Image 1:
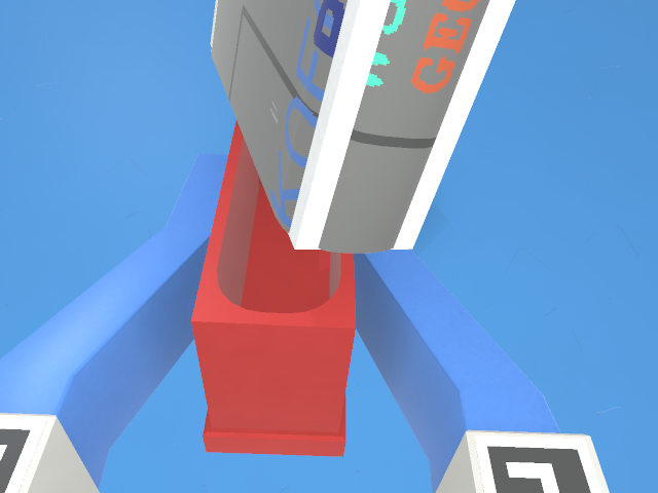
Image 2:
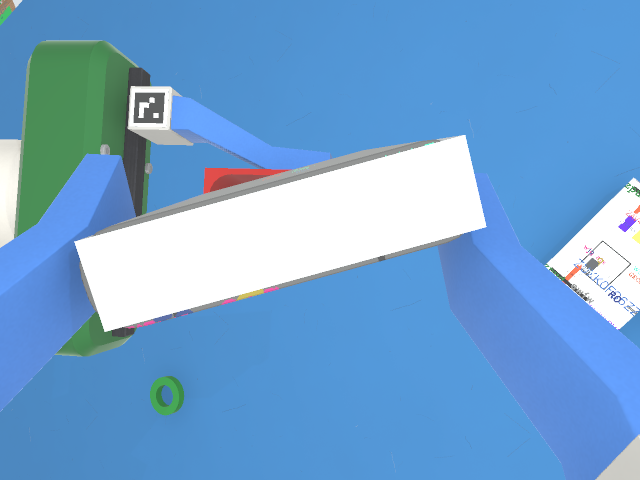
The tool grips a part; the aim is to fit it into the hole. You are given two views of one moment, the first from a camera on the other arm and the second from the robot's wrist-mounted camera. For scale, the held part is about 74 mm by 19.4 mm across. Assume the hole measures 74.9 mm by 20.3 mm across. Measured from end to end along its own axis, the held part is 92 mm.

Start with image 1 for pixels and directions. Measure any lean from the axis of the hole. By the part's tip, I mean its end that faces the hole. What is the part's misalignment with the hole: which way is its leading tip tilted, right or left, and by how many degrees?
Left, 10.8 degrees

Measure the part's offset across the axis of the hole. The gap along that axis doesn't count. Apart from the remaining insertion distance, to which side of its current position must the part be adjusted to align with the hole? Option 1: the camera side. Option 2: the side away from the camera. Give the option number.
2

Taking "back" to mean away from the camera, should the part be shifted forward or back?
back

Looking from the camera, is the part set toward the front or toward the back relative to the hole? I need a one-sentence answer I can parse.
It is set toward the front.

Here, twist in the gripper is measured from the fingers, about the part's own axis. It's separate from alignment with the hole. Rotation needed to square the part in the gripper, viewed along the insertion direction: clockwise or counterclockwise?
Clockwise

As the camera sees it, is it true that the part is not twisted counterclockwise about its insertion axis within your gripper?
No

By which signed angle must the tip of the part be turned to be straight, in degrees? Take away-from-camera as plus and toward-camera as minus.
+9.5°

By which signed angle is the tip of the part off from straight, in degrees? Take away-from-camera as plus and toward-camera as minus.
-9.5°

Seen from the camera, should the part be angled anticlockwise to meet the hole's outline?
No

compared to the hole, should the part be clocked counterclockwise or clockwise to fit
clockwise
